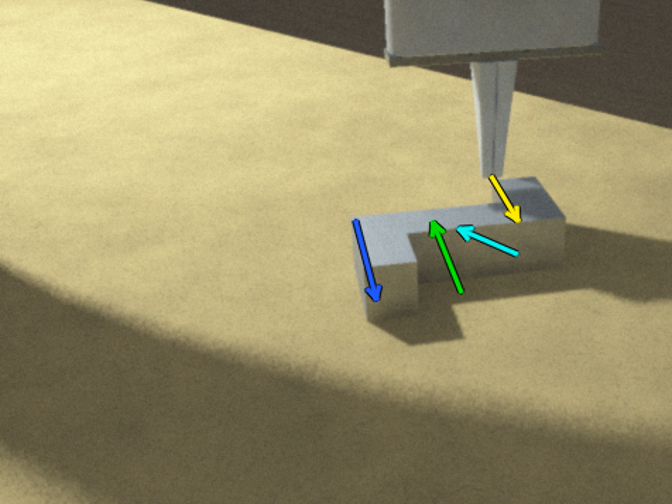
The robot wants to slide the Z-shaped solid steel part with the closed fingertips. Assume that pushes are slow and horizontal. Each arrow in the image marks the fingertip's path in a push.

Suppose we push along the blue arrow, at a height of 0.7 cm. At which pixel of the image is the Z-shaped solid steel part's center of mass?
(458, 242)

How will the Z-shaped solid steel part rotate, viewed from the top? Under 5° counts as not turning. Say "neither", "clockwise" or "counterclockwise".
counterclockwise
